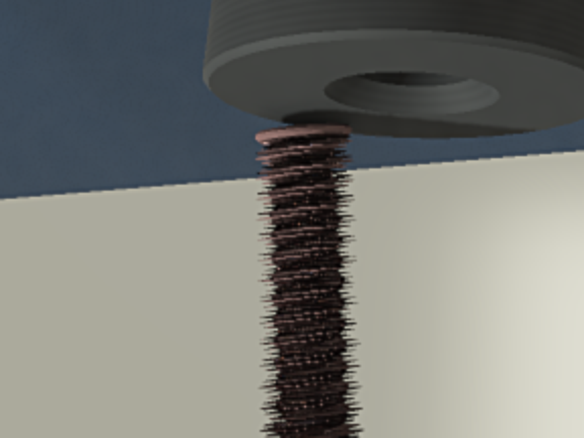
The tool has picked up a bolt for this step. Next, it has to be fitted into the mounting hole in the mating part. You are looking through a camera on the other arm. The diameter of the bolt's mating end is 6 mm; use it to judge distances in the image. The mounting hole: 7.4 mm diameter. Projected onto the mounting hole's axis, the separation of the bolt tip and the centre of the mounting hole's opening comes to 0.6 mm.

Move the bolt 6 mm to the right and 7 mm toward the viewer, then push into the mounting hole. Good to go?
Not yet. Swing the bolt's tail end 7 degrees to the left and 8 degrees toward the viewer, pivoting on its leading end. Then make that move, and push it straight in.

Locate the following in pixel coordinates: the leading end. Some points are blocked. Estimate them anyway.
[303, 128]

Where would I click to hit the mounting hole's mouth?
[412, 94]

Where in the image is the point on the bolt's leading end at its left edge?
[255, 132]

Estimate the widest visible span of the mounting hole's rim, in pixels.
127

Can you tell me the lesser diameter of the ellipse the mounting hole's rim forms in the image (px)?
31

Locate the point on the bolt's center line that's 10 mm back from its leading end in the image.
[308, 301]

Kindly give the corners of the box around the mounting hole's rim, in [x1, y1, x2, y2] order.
[348, 78, 475, 109]

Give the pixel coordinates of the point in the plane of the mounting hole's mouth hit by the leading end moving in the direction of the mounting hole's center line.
[304, 118]
